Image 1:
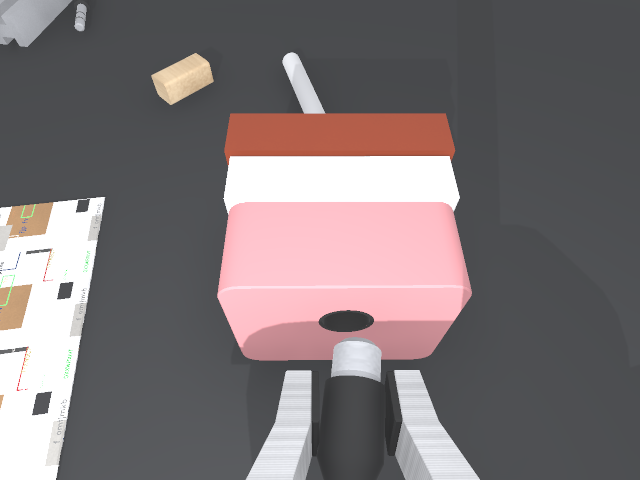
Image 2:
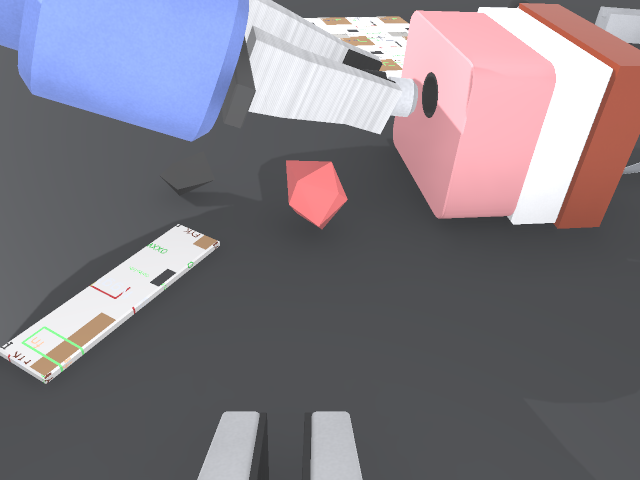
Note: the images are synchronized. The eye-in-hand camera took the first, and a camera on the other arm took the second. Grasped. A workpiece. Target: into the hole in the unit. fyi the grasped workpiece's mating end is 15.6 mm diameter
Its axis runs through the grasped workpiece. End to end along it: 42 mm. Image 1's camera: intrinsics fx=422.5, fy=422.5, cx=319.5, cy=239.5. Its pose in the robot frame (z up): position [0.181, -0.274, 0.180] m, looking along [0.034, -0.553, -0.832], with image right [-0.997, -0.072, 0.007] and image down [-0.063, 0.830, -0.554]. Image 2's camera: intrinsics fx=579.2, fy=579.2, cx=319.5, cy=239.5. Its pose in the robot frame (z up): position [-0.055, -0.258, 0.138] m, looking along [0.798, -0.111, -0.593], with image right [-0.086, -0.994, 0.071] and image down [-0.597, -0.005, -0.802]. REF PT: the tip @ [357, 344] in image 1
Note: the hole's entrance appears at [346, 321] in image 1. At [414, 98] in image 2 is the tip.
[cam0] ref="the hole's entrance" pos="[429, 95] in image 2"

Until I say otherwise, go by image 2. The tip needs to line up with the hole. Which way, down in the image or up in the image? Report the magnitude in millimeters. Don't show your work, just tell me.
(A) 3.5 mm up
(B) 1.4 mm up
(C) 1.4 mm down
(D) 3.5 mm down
B

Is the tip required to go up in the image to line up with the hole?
yes

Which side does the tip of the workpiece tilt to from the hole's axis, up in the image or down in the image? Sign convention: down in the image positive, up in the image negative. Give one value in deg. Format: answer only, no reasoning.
6

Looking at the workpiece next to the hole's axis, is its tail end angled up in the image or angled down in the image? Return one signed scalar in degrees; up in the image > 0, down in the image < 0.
6

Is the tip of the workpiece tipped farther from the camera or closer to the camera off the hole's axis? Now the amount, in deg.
closer, 5°

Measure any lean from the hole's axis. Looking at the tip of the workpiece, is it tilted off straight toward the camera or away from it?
Toward

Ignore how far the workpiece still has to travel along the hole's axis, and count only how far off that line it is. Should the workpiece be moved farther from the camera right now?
Yes
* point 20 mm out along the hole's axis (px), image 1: [349, 381]
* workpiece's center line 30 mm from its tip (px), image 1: [351, 441]
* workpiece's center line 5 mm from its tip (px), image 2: [402, 97]
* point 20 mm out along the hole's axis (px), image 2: [384, 95]
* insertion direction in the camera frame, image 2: [0.98, -0.04, 0.18]
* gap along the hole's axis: 8.0 mm
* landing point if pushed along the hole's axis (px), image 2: [432, 98]
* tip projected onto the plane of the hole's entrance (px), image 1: [356, 321]
